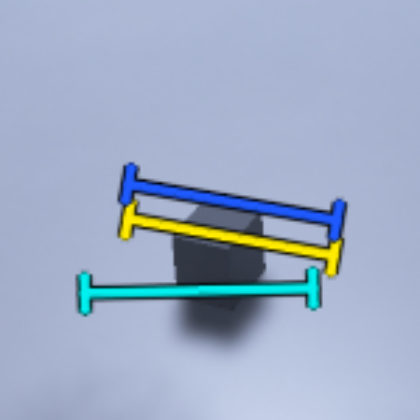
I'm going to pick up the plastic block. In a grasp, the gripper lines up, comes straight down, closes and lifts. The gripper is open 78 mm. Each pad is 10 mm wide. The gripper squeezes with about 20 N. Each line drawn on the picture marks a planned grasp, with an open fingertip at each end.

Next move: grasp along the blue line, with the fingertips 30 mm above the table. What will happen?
The fingers miss it, and close on air.
